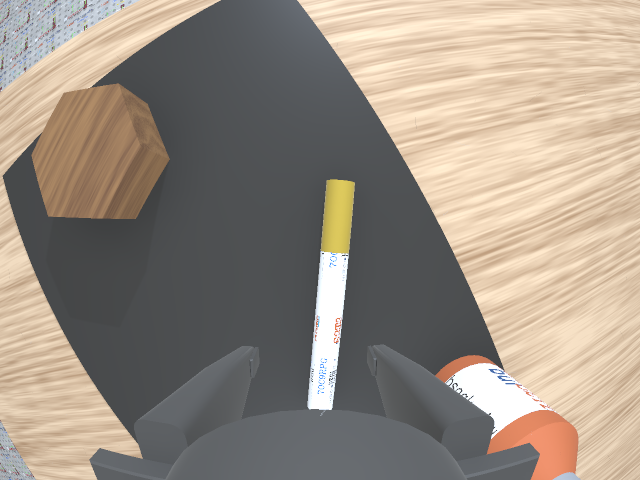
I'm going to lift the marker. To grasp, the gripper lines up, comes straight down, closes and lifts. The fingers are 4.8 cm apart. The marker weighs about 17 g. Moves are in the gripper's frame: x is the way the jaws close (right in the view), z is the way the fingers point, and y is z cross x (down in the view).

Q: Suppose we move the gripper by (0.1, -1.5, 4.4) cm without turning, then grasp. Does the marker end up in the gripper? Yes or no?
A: No

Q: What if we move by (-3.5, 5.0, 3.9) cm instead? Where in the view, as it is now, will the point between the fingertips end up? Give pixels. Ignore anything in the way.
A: (256, 403)

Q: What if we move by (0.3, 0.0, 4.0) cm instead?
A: (318, 327)

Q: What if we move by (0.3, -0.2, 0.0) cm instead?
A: (319, 351)

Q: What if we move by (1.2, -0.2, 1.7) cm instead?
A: (336, 338)
